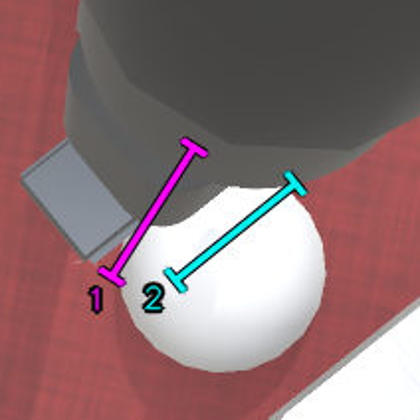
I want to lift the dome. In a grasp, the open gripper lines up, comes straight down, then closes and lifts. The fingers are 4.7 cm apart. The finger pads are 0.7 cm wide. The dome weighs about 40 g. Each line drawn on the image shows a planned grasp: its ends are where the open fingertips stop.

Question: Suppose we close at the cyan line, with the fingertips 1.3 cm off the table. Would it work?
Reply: No
